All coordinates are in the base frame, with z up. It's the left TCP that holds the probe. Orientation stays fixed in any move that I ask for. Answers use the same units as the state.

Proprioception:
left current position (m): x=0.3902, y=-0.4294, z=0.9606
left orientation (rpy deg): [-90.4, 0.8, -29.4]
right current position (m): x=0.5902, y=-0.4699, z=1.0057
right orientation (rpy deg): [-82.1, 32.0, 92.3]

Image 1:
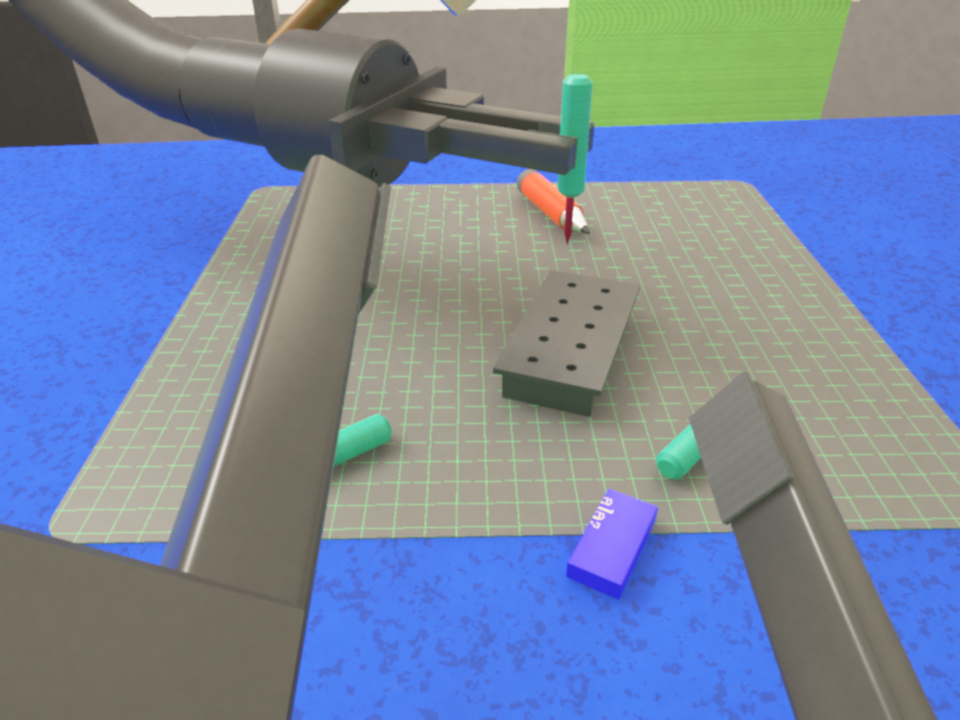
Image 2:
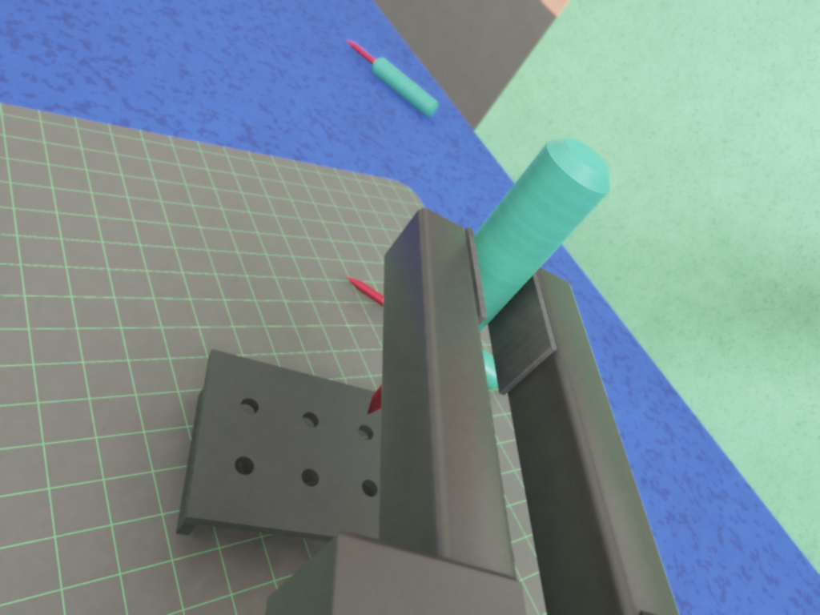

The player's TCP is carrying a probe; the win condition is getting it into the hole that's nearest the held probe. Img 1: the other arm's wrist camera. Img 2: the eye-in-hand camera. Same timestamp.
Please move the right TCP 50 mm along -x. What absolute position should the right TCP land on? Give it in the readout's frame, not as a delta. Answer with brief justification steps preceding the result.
Now at x=0.5902, y=-0.4699, z=1.0057
Move by x=-0.0500, y=0.0000, z=0.0000
x: 0.5902 - 0.0500 = 0.5402
y: -0.4699 + 0.0000 = -0.4699
z: 1.0057 + 0.0000 = 1.0057
=> x=0.5402, y=-0.4699, z=1.0057
